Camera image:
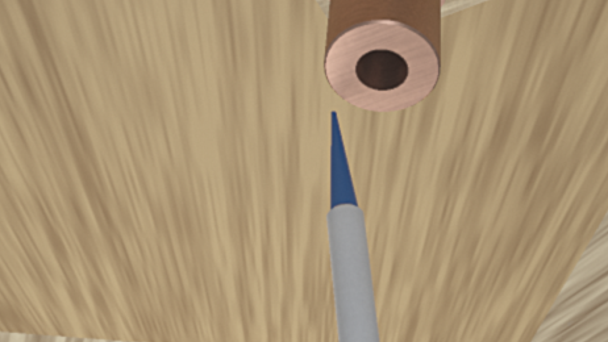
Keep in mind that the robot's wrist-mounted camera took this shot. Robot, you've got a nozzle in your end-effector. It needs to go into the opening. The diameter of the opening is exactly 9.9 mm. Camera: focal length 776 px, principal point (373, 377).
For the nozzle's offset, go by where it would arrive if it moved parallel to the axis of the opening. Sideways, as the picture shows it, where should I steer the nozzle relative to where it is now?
Further right
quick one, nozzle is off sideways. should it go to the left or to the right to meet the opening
to the right
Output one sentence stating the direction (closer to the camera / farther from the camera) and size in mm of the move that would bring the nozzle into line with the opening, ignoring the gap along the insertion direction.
Move it 8.7 mm closer to the camera.
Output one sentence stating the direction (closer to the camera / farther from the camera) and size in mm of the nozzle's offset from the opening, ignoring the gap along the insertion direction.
The nozzle is 8.7 mm farther from the camera.
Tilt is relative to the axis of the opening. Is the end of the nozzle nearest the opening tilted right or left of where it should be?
left
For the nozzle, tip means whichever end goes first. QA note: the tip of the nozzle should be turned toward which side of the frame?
Right
